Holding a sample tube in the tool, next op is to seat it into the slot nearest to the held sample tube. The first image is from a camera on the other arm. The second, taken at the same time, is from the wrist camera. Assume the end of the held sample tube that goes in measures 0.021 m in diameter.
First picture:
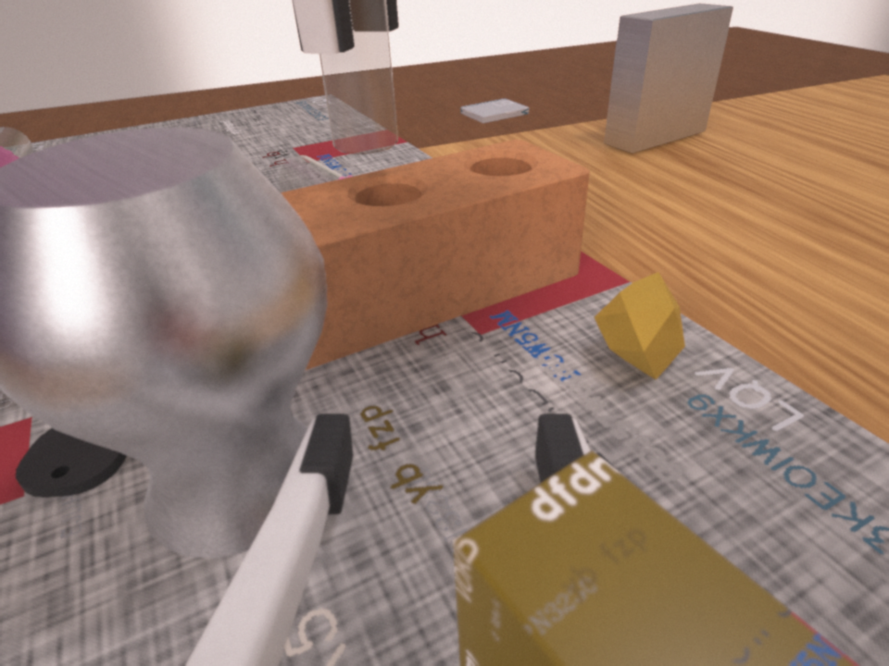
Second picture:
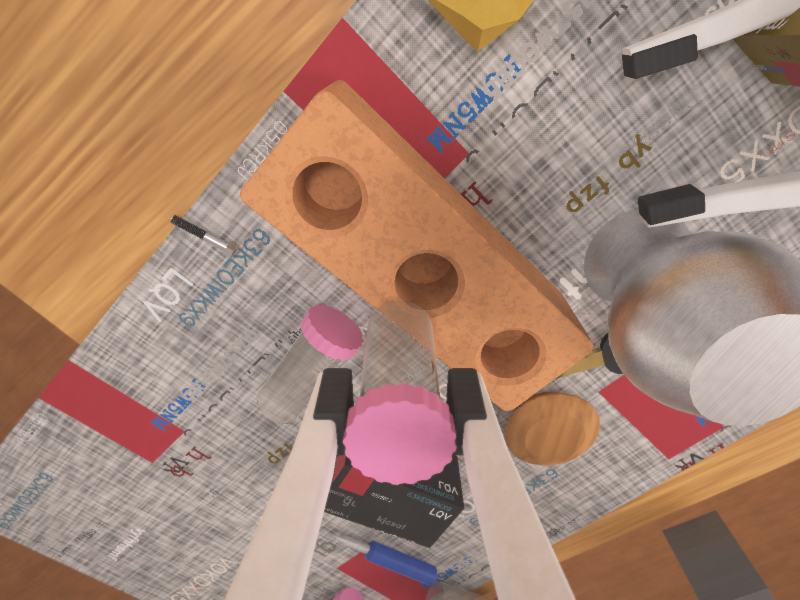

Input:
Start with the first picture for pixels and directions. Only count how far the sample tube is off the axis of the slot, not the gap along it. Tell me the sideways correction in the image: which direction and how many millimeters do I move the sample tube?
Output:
Right, 5.2 mm

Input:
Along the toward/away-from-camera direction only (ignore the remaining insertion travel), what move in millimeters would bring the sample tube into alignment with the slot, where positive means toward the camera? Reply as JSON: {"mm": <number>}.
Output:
{"mm": 12.4}
